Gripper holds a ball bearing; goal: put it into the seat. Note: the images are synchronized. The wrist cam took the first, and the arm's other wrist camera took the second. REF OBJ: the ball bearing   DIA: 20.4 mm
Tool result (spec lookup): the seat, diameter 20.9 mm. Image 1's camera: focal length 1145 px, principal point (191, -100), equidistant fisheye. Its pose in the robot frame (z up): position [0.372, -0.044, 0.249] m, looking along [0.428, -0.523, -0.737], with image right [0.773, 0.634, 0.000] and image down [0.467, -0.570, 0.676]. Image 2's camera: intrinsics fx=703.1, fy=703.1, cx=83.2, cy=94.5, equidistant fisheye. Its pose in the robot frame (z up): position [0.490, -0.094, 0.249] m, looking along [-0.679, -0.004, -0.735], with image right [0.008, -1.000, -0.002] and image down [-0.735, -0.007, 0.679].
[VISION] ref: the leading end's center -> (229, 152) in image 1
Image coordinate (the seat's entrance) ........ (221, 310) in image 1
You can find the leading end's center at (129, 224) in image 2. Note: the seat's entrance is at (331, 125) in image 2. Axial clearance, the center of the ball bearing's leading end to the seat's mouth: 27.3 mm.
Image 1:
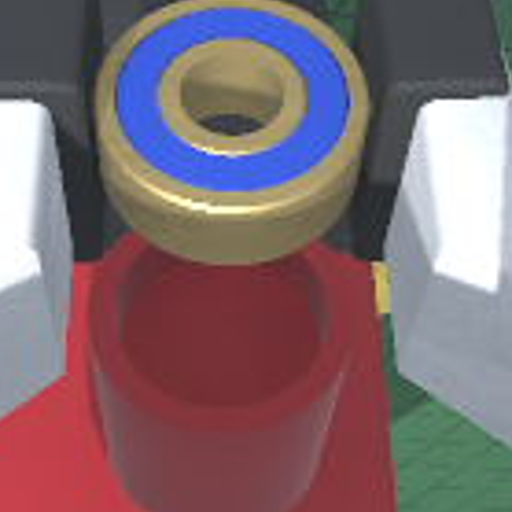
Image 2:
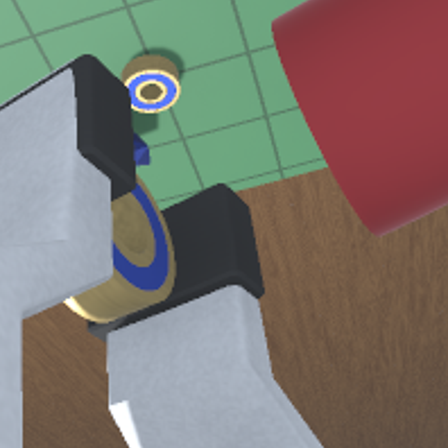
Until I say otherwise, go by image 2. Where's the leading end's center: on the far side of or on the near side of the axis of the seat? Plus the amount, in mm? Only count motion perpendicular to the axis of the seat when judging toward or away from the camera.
0 mm
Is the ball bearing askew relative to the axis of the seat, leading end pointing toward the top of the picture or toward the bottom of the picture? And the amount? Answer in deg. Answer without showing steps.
0 degrees
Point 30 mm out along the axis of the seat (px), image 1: (231, 133)
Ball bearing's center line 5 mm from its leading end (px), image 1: (231, 115)
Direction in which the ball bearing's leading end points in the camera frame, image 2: [0.78, -0.46, -0.43]
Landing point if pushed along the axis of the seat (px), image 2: (331, 125)
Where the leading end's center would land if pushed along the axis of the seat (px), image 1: (220, 309)
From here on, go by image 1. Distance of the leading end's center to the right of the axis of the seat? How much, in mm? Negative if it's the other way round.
0
